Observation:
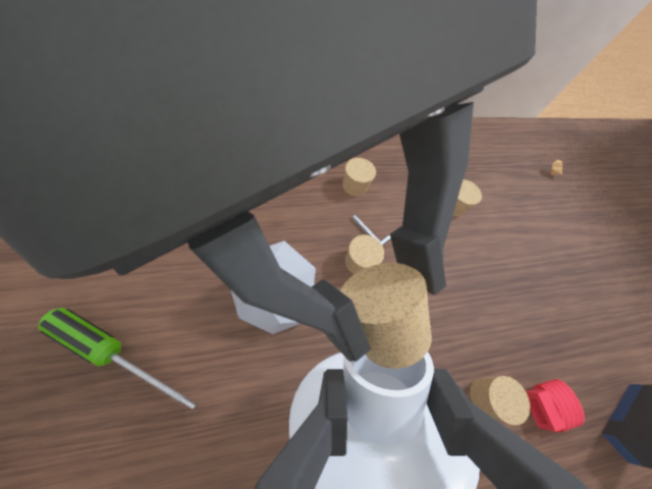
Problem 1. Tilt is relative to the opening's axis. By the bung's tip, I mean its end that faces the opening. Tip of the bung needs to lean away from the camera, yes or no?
No
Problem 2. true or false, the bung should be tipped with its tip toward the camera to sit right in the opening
true
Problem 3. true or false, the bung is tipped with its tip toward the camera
false
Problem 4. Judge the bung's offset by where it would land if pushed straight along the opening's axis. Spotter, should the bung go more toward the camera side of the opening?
Yes
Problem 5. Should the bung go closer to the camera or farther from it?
Closer
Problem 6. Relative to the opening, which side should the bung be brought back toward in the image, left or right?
Left
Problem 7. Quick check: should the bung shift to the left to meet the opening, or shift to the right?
It should shift to the left.
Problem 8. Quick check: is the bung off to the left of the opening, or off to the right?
It's off to the right.
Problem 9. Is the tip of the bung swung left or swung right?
It's swung right.
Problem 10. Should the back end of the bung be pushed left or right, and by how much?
Right, 16.5°
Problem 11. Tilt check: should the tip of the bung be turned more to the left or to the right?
left
